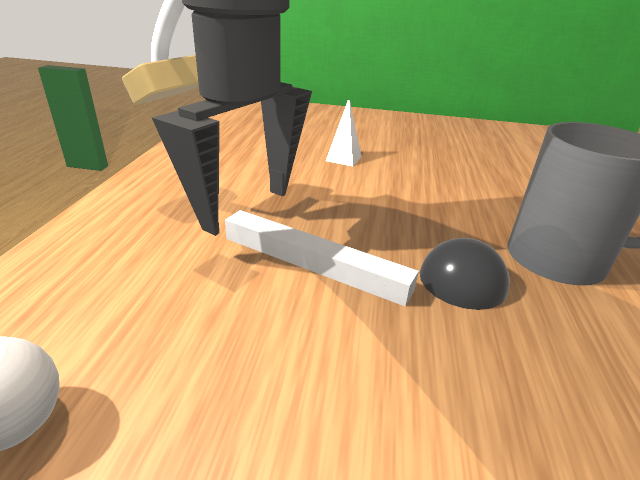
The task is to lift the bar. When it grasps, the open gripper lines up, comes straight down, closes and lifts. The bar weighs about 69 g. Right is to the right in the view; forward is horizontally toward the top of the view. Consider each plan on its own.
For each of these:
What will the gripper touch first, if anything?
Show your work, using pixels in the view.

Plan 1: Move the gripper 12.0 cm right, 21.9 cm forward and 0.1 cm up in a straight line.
Path of the gripper's tip: (247, 211) to (361, 133)
Height above the table: 2.9 cm to 2.9 cm
After 16.6 cm, a finger hits the pyramid at (349, 107).
Answer: The pyramid

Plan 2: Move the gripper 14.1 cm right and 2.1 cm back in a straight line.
Path of the gripper's tip: (247, 211) to (408, 229)
Height above the table: 2.9 cm to 2.9 cm
Nothing is in the way.
Answer: Nothing

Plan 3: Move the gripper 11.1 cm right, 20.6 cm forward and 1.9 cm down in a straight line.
Path of the gripper's tip: (247, 211) to (354, 151)
Height above the table: 2.9 cm to 1.0 cm
After 16.3 cm, a finger hits the pyramid at (348, 100).
Answer: The pyramid
